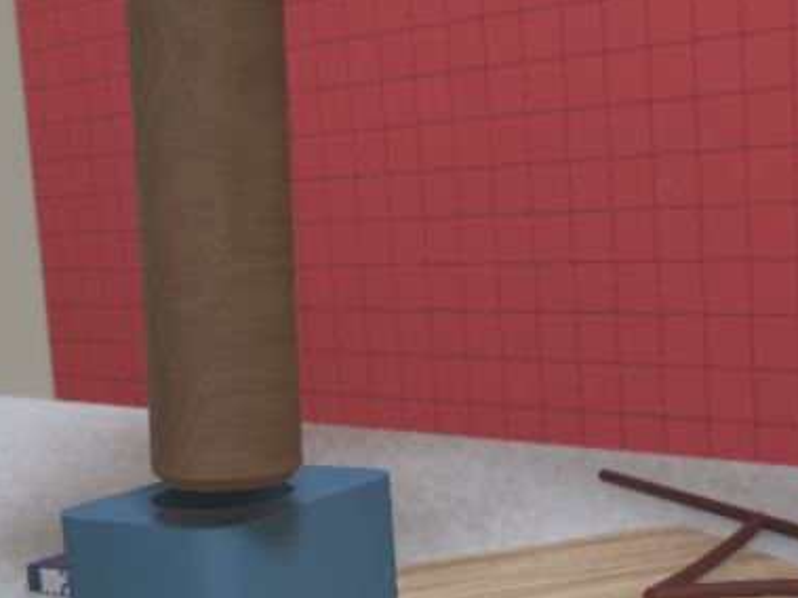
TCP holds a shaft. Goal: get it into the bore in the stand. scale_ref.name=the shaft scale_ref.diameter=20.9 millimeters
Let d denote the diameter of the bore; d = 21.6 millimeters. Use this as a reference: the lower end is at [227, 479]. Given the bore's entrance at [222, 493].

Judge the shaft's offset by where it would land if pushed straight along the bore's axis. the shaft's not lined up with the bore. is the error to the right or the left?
to the right

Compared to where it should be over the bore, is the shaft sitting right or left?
right

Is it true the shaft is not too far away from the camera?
Yes

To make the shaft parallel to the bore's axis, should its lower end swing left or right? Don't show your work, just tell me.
right

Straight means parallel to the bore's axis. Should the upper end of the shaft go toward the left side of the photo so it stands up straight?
Yes

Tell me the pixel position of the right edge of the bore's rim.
[294, 487]

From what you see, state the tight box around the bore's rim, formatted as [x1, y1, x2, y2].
[151, 479, 294, 509]

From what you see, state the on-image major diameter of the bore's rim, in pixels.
144 px

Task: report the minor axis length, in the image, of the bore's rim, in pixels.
27 px

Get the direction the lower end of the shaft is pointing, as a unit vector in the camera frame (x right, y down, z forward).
[0.04, 0.99, 0.15]

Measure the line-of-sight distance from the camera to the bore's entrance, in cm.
24.5 cm

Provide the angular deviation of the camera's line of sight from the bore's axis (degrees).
79°

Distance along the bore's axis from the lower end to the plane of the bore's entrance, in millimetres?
5.5 mm

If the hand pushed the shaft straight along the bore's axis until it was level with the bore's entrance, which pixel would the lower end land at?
[231, 518]
